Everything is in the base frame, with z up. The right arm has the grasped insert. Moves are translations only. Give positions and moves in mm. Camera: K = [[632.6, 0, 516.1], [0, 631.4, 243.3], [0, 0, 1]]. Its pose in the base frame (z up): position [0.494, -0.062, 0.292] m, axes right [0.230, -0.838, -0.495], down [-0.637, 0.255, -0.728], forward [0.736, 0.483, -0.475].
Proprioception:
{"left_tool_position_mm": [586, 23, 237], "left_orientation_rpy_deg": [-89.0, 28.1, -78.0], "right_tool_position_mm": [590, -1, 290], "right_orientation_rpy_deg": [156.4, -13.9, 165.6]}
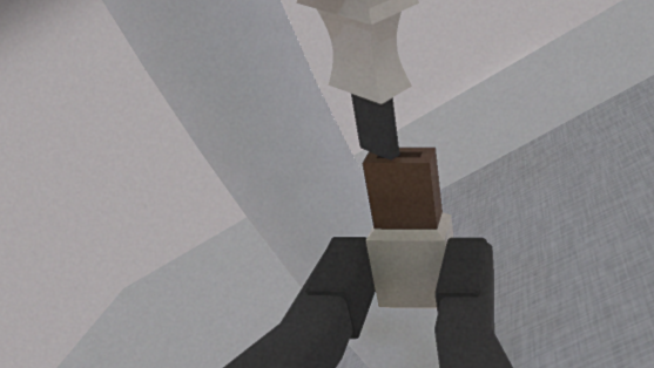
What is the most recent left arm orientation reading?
[-89.0, 28.1, -78.0]
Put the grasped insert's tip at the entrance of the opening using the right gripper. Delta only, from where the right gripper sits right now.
[1, -3, -2]
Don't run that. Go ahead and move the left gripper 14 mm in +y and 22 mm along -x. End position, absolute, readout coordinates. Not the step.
[564, 37, 237]
